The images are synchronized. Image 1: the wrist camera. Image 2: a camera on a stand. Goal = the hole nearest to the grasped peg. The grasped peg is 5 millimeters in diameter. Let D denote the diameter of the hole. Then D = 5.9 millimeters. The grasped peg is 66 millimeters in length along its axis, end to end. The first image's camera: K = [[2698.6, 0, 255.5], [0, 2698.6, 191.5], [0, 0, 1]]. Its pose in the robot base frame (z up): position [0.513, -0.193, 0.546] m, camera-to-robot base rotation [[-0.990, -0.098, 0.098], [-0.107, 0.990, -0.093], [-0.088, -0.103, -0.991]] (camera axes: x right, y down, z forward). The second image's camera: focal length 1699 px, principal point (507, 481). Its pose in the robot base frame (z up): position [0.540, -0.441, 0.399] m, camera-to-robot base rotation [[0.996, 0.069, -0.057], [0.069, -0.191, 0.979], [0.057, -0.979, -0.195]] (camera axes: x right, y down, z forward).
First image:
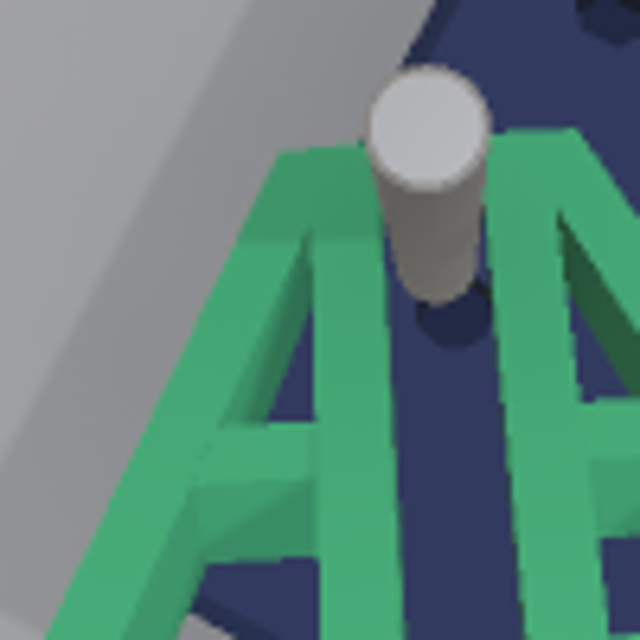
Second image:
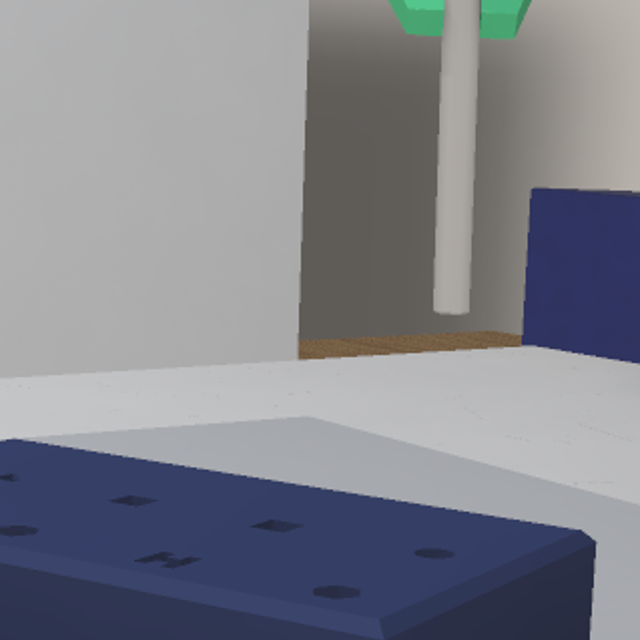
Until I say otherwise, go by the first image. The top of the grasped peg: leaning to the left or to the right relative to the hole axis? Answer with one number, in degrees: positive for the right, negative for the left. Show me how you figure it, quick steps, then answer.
Bottom at (436, 264)
50 mm back along its center line: (429, 174)
If it were straight, that would be at (411, 178)
The difference has a component of 18.0 px to the right
At about 22.31 px/mm, that's 18.0 / 22.31 = 0.8 mm
Its top leans asin(0.8 / 50) = 1° that way, so its bottom points to the left
Answer: 1
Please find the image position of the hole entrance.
(454, 309)
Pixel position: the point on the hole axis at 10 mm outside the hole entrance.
(452, 301)
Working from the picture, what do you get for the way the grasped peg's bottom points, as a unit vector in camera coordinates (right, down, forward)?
[0.07, 0.11, 0.99]
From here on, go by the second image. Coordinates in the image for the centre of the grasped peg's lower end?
(451, 312)
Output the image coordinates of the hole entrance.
(434, 553)
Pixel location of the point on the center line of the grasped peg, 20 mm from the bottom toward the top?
(456, 166)
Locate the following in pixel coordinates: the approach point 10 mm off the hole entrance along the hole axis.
(437, 485)
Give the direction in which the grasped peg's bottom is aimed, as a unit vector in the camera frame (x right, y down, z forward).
[-0.04, 0.98, 0.20]
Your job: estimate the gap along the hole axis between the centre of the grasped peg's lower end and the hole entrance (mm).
34.6
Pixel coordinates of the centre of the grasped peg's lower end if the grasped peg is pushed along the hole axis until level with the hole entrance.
(438, 555)
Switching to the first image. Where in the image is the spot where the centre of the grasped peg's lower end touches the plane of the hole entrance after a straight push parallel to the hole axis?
(446, 298)
